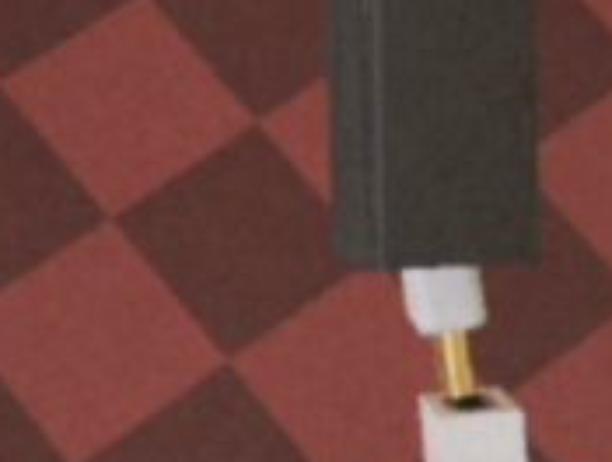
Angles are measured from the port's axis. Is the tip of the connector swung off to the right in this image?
Yes.
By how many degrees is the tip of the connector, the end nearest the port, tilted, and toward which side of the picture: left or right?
3.2° to the right
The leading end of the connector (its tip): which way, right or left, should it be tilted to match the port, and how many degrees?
Left, 3.2°
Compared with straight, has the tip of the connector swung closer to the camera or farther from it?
farther
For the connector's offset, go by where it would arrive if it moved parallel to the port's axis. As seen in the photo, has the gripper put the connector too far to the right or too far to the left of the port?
It has put it too far to the left.
